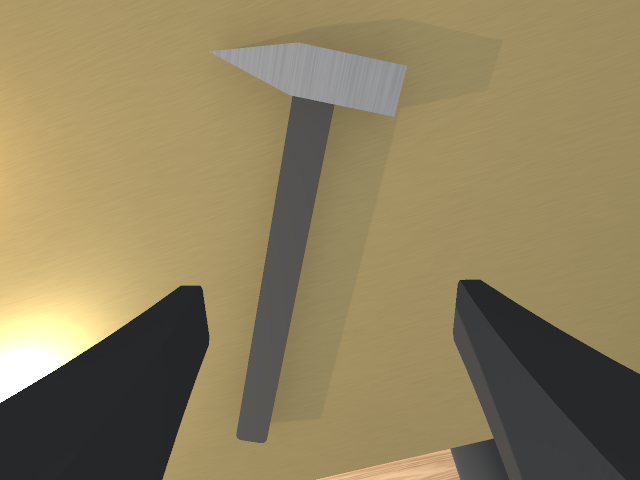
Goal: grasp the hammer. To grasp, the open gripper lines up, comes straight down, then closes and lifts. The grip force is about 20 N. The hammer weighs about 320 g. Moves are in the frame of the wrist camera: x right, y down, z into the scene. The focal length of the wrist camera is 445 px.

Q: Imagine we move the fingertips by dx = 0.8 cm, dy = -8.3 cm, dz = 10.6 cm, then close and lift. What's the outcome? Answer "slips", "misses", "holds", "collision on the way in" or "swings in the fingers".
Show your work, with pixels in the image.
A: Open fingertips: [276, 110] and [405, 107]
Their height above the table: 0.9 cm
Way in: clear.
The fingers overlap it by 1.3 cm from their tips.
Width at the pads: 5.3 cm
Once gripped, the pads press on it about 10° from head-on.
Weight: about 320 g
Center of mass: [317, 111], 1.1 cm horizontally from the middle of where it's gripped
The pads can hold that.
Answer: holds

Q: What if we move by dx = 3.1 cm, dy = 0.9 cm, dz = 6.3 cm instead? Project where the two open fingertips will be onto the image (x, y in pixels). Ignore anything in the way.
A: [322, 309] and [483, 306]

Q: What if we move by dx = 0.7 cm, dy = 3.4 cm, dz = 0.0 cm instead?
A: [231, 446] and [480, 442]

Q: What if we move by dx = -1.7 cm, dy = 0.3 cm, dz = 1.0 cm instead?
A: [153, 319] and [381, 315]
